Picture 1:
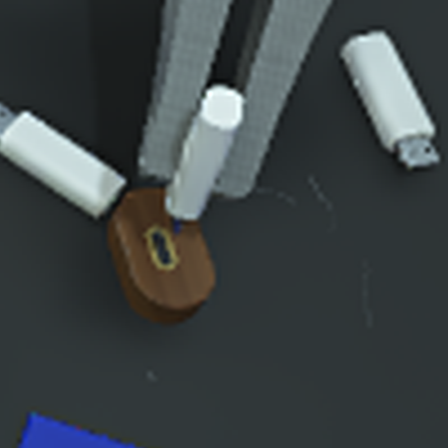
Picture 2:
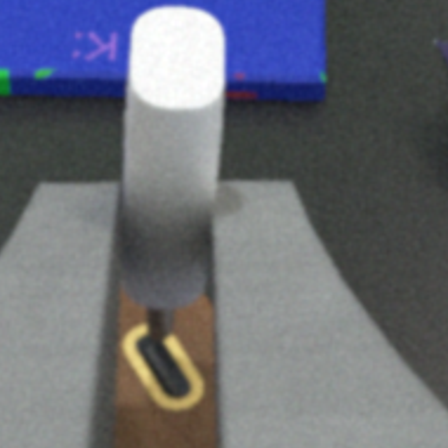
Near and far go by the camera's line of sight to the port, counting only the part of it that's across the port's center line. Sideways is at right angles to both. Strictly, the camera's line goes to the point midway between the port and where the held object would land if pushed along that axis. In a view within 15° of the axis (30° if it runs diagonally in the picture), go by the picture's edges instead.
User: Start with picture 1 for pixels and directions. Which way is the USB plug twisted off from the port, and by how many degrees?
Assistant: Clockwise, 26.7°
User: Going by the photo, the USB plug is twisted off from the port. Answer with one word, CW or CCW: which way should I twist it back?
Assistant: CCW
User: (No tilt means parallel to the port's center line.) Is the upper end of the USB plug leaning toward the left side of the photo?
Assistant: Yes
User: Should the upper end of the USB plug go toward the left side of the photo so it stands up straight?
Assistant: No
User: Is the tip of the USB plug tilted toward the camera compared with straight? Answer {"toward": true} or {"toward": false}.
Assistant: {"toward": true}
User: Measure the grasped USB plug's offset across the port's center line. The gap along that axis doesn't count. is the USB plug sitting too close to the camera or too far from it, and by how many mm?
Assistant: too far from the camera, 1.0 mm
